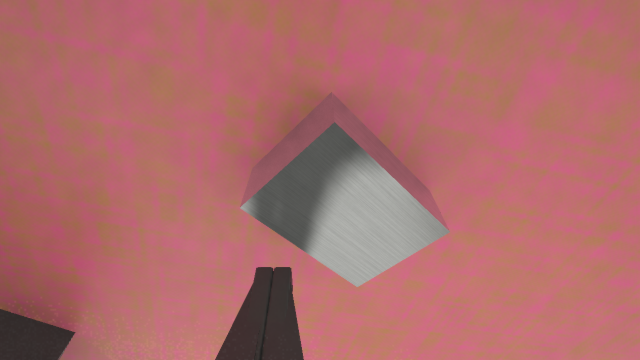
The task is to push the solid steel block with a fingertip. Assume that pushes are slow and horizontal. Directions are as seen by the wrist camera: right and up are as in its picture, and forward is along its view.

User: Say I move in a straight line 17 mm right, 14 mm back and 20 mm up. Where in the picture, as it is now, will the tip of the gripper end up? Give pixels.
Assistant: [326, 224]

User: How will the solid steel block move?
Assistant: It slides along with almost no turn.
